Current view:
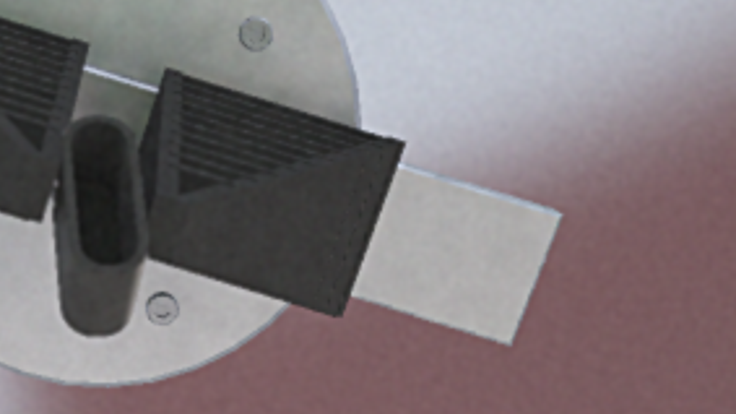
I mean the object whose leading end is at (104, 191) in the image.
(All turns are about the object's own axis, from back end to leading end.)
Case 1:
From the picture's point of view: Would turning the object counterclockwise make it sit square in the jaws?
No
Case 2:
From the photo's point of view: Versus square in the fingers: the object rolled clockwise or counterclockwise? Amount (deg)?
19° counterclockwise
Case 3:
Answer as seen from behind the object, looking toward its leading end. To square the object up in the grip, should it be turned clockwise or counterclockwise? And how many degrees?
19° counterclockwise
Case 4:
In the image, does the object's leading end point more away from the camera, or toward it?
Toward
